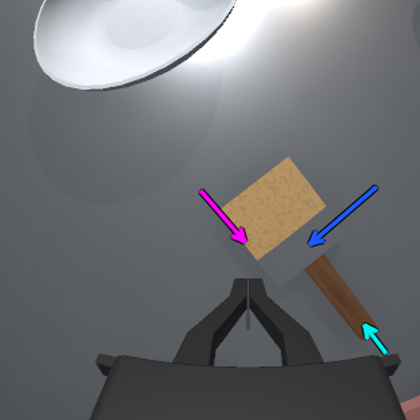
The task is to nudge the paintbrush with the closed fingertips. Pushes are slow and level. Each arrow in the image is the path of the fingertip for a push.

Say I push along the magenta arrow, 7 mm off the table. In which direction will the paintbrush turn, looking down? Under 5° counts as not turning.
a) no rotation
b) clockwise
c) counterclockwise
c
